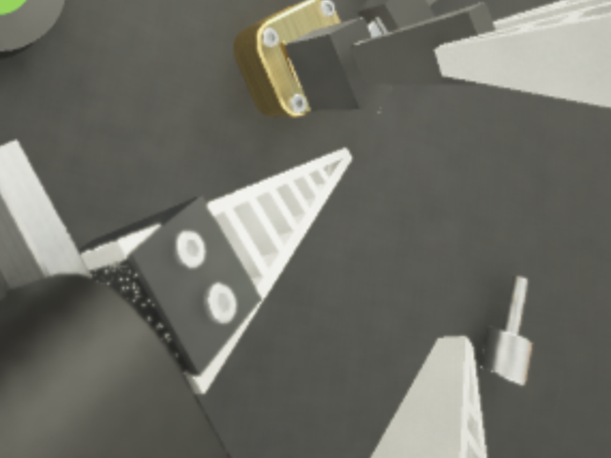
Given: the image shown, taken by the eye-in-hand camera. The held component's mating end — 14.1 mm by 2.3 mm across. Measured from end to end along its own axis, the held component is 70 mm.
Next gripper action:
Swing the held component's tail end 5° away from the camera, pivoting on its tip. Shift the held component 4 mm up in the image and 1 mm away from the camera. Then slide it straight in.

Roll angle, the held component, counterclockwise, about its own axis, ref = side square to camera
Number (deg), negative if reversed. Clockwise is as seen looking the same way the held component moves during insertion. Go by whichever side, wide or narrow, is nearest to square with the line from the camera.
16

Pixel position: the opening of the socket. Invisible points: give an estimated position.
(290, 61)

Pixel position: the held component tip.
(295, 72)

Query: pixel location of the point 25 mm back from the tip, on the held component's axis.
(346, 64)

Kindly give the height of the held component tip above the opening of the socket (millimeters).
3

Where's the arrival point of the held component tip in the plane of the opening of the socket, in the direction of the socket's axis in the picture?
(290, 73)

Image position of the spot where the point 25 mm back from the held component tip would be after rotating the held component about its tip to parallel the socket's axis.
(351, 63)

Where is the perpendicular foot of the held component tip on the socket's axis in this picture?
(295, 60)

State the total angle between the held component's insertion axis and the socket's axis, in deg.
5
